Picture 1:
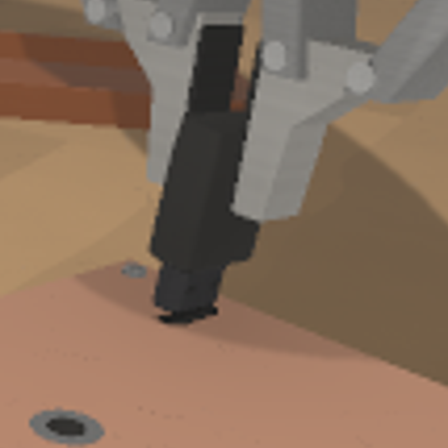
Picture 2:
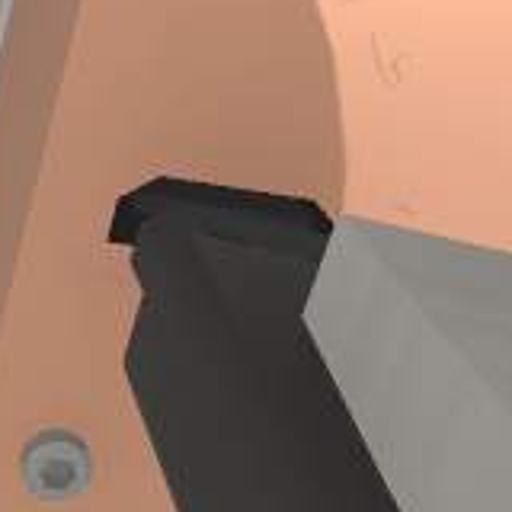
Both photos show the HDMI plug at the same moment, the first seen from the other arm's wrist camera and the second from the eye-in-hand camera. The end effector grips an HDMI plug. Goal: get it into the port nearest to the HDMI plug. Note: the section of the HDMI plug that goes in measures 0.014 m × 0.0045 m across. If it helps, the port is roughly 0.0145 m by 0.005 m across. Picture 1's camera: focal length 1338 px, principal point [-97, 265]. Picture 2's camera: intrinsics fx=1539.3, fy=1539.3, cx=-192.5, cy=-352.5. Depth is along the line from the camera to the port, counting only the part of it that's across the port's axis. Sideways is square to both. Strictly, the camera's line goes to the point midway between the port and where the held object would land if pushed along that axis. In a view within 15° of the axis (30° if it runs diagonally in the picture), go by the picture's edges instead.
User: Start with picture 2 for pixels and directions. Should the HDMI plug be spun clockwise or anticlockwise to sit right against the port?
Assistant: anticlockwise

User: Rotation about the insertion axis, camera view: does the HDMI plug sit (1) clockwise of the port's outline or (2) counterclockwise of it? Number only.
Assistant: 1

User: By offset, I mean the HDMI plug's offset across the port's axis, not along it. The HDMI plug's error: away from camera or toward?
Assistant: Away from the camera.

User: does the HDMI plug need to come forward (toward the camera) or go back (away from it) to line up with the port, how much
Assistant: forward, 0.7 mm

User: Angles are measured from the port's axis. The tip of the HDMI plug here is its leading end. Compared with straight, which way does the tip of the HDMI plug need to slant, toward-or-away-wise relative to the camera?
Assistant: Toward the camera

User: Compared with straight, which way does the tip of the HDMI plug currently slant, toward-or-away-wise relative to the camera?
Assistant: Away from the camera

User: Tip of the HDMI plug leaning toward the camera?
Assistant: No
